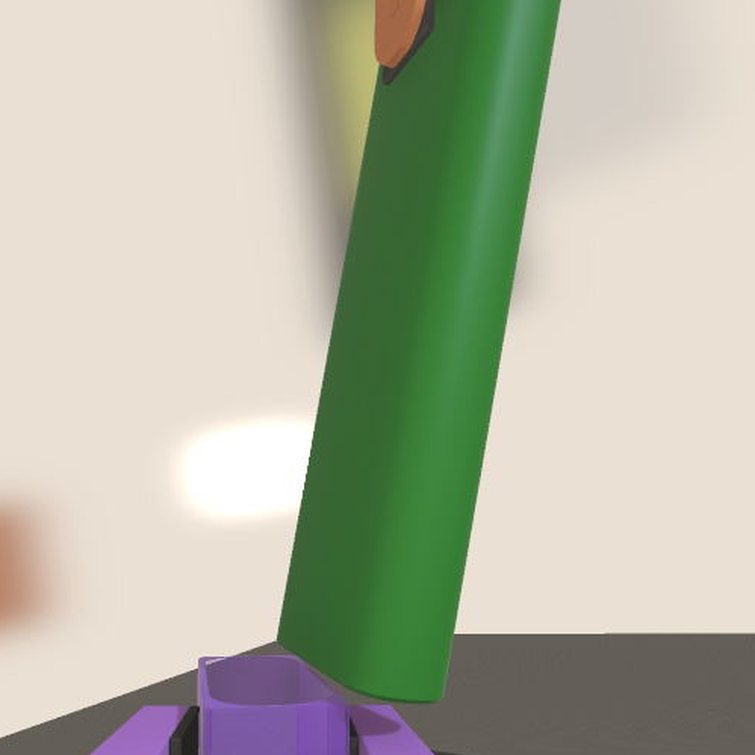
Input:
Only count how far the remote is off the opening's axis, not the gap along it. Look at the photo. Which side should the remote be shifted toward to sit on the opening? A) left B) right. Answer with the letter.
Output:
A
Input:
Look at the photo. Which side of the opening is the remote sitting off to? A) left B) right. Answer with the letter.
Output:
B
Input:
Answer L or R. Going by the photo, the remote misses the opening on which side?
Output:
R
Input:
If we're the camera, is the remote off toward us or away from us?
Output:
toward us
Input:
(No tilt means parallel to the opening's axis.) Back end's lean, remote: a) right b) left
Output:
a
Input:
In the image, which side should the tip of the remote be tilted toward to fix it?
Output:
Right
